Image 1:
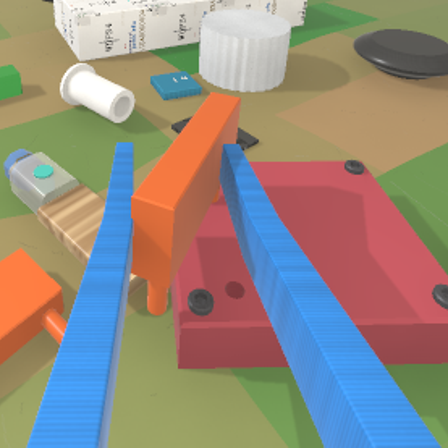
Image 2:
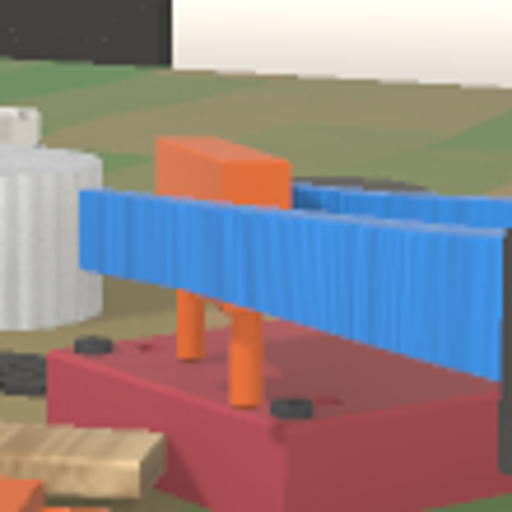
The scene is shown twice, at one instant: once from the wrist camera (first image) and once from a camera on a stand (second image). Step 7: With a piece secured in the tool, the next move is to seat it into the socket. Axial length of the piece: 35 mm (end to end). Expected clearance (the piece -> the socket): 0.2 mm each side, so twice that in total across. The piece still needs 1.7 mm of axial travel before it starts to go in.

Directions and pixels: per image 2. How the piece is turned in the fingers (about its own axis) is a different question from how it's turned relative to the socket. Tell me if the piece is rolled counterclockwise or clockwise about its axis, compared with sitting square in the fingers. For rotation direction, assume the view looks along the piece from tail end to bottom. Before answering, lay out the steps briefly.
Across its bottom, its midline runs from (202, 382) to (231, 382)
Square in the fingers, that would run from (204, 383) to (228, 381)
So it's rolled about 26° clockwise
Final answer: Clockwise
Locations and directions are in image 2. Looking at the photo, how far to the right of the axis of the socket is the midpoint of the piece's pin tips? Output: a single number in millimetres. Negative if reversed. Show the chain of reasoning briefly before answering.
Bottom at (216, 382), socket at (234, 373)
Gap along the axis ≈ 1.7 mm
Pushed straight in, it lands at (216, 393)
Its miss has a component of 17.7 px left
Scale that way ≈ 6.64 px/mm
Offset = 17.7 / 6.64 = 2.7 mm
Final answer: -2.7
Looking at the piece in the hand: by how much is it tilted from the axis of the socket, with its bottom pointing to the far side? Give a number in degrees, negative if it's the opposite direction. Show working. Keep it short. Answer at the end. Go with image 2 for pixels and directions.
If it were straight, the piece would be seen about 77° from end-on
It's seen about 81° from end-on
Its tail end leans 81 - 77 = 4° to the far side, so its bottom points to the near side
Final answer: -4
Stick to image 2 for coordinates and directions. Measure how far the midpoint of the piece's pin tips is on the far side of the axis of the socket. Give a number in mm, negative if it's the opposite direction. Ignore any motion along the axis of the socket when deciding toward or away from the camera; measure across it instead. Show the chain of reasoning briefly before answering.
Image 2: bottom at (216, 382), socket at (234, 373)
Image 1: bottom at (188, 245), socket at (219, 224)
Let g be the gap along the axis, d the offset away from image 2's camera, and s the offset to the right in image 2
s ≈ -2.7 mm
In image 2 it looks -1.3 mm out along the axis: 0.98 g + 0.22 d = -1.3
In image 1 it looks -6.8 mm out along the axis: 0.72 g + 0.64 d - 0.27 s = -6.8
Solving: g = 1.8 mm, d = -13.7 mm
Final answer: -13.7
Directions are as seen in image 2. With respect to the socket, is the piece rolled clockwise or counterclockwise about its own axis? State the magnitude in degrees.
26° clockwise
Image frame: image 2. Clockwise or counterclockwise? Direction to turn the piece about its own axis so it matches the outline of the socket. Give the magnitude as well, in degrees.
26° counterclockwise
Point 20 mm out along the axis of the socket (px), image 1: (224, 170)
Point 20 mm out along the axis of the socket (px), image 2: (237, 244)
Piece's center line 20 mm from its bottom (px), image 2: (217, 247)
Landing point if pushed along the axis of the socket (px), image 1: (187, 250)
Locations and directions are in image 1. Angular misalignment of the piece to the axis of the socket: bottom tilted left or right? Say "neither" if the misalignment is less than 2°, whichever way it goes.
neither
